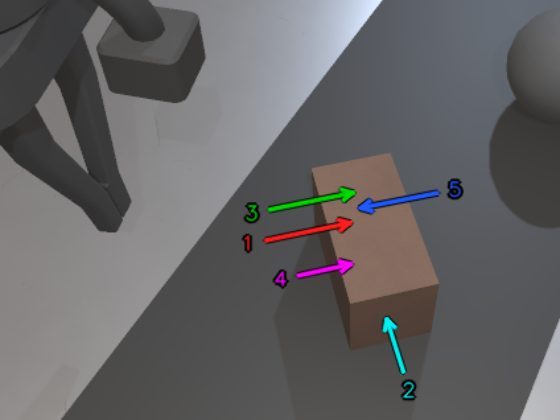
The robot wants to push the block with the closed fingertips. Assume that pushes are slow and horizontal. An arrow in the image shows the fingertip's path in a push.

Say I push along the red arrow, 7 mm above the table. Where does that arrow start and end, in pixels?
From (266, 240) to (349, 222)

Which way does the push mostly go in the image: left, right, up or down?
right

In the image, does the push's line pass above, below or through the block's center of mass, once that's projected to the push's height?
Above it

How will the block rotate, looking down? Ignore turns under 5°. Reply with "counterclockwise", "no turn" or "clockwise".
clockwise
